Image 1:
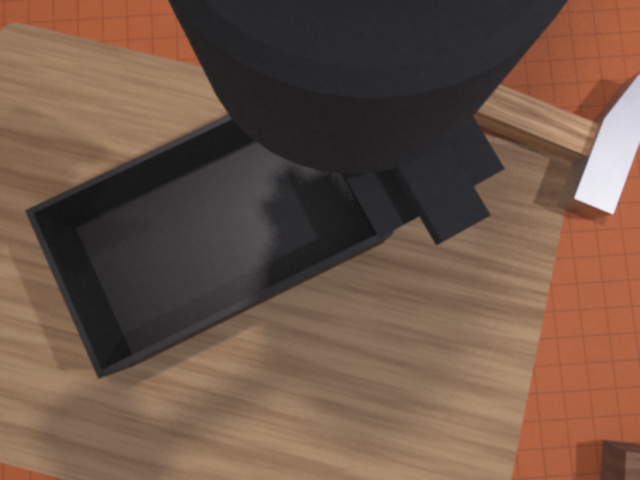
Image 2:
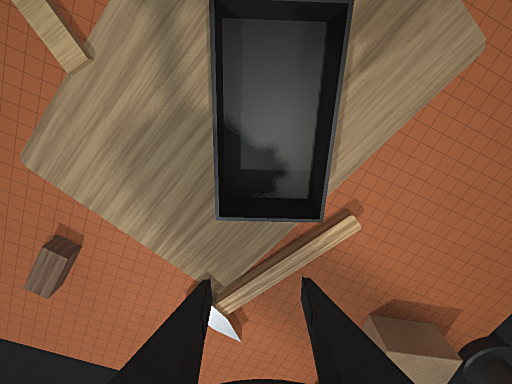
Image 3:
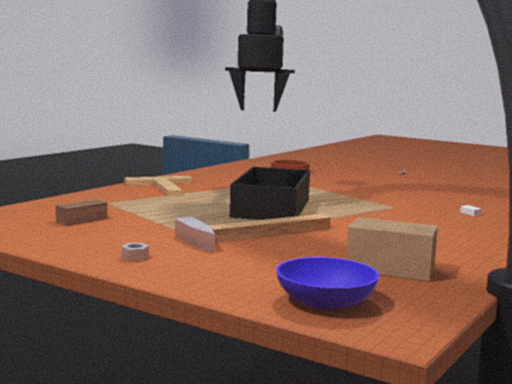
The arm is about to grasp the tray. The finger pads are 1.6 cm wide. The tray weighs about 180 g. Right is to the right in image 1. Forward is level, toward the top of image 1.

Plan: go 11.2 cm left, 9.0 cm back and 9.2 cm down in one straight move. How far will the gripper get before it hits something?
All the way
